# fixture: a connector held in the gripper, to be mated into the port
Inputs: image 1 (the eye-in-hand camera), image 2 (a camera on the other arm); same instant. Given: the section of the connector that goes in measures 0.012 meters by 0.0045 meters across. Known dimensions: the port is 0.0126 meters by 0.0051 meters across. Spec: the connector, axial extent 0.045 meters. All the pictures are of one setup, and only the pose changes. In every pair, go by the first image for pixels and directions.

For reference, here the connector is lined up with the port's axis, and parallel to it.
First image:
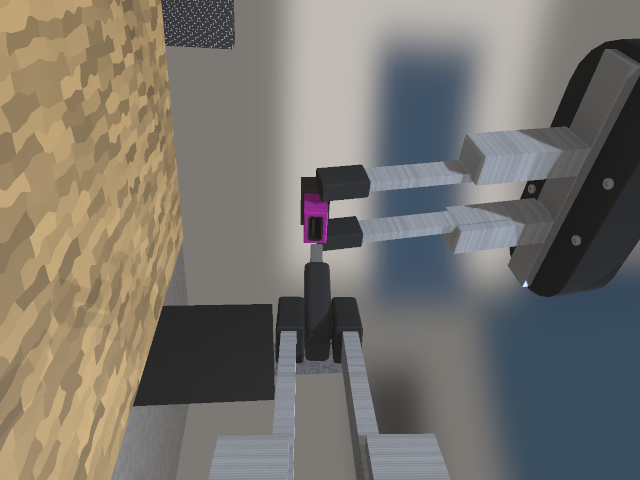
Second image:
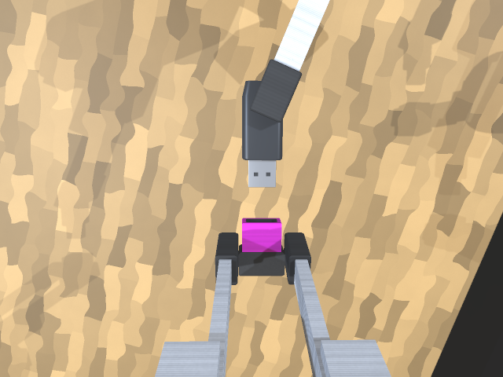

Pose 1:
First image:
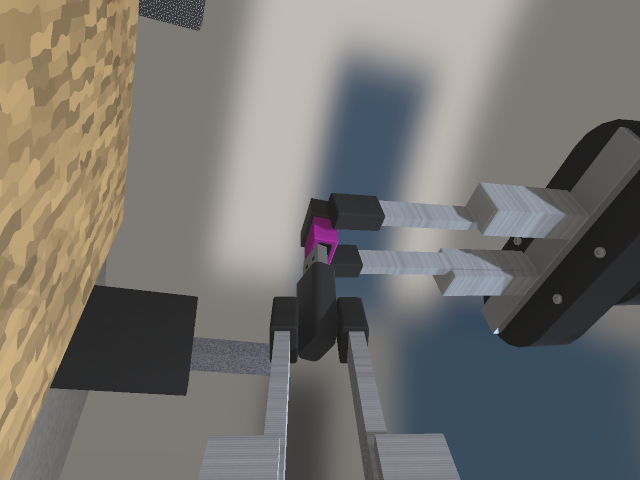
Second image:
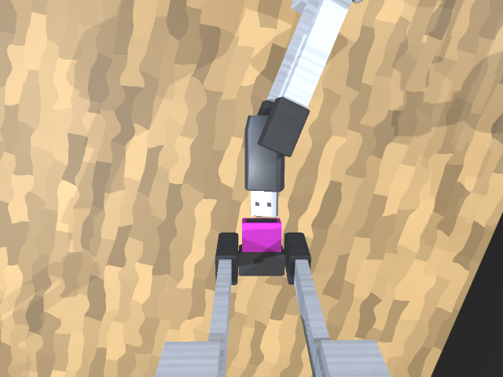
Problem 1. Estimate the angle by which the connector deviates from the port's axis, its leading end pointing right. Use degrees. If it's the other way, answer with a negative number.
0

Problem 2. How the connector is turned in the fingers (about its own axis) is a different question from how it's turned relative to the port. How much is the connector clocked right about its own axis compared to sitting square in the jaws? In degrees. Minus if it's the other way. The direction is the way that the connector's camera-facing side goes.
27

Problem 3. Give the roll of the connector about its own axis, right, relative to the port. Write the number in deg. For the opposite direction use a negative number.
15
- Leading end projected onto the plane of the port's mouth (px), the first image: (314, 251)
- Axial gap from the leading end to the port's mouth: 1.5 mm

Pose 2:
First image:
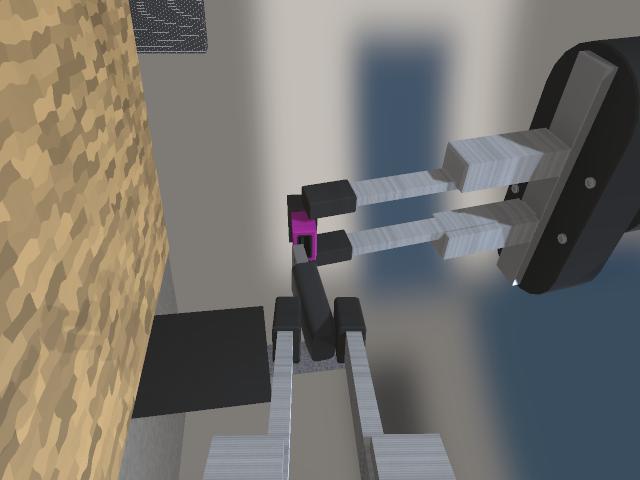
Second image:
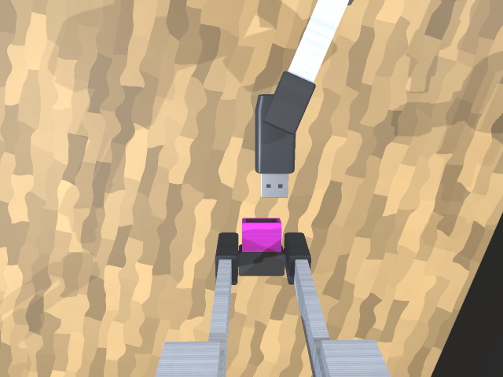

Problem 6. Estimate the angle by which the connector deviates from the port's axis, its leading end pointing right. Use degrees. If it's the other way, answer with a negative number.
-9

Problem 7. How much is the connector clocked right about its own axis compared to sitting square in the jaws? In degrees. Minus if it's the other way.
0

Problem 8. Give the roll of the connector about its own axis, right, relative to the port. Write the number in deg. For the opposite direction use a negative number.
2
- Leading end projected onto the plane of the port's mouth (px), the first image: (296, 237)
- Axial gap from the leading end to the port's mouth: 10.3 mm

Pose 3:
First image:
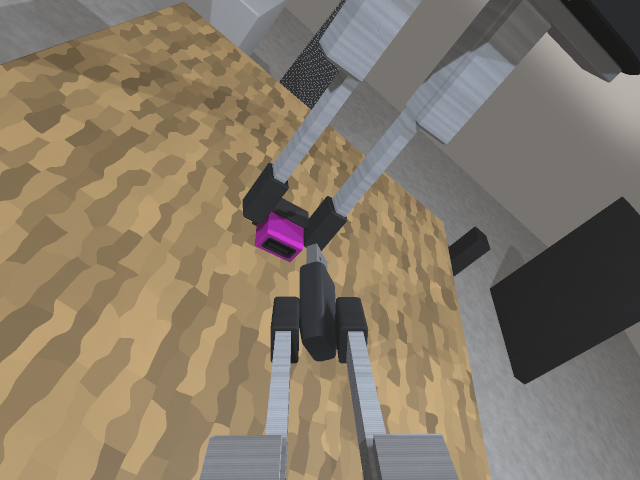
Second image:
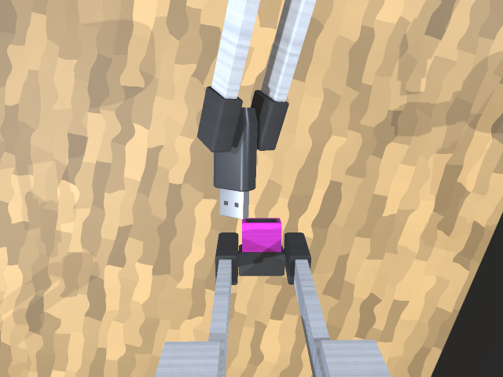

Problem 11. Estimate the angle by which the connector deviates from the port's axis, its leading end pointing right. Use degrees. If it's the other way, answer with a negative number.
0

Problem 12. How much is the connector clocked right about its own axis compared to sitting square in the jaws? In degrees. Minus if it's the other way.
-23

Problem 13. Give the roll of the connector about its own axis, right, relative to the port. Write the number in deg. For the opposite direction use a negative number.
32
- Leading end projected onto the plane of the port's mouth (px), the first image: (316, 246)
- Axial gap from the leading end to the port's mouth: 4.4 mm

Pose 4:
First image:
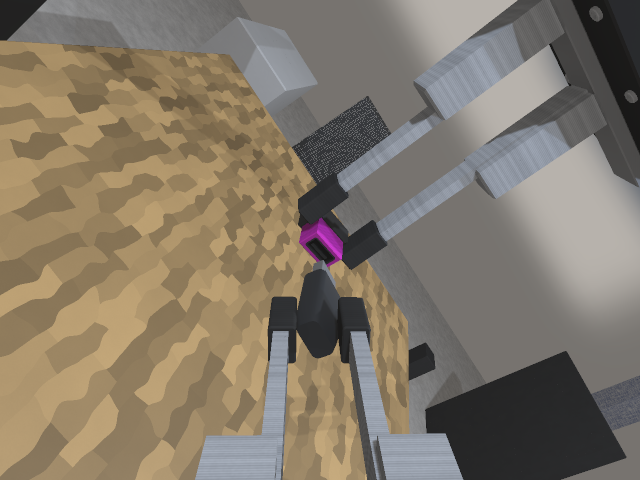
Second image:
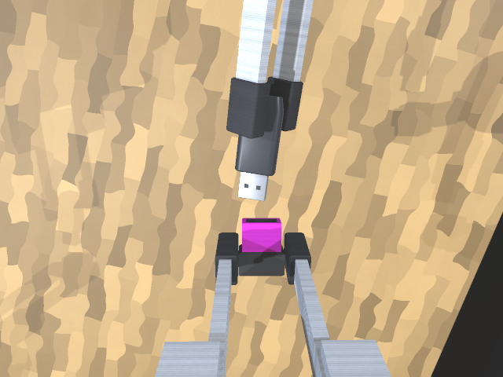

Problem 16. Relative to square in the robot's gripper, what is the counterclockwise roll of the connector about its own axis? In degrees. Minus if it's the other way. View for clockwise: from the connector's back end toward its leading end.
28

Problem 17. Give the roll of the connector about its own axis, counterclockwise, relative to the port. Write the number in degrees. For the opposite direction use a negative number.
-11
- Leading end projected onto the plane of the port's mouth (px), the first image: (326, 258)
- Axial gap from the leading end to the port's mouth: 10.3 mm

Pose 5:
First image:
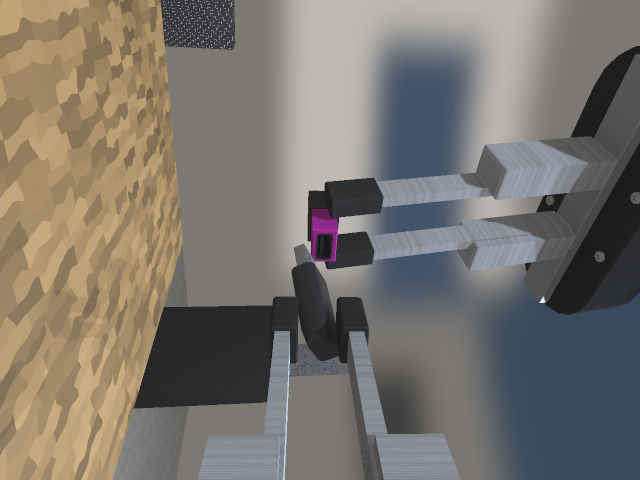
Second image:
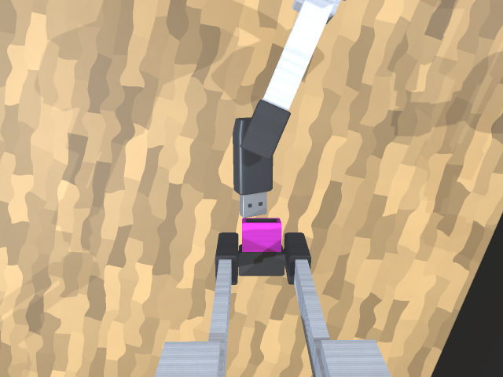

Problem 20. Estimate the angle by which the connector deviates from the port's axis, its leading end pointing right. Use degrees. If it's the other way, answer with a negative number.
-9

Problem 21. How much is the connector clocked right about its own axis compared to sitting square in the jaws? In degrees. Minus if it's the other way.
-24

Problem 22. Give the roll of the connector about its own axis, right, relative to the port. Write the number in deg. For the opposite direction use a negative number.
-24
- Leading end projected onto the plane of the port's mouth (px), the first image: (304, 253)
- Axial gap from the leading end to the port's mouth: 0.8 mm
